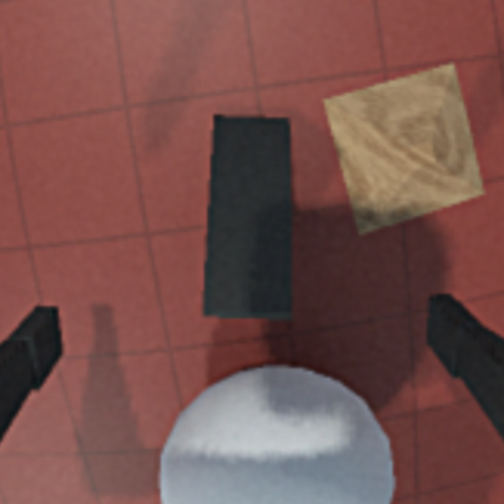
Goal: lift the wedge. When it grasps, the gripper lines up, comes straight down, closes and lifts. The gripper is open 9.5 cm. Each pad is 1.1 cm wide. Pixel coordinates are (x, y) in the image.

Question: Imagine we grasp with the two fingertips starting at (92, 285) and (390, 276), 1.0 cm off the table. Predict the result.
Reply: It's held firmly, and lifts cleanly.
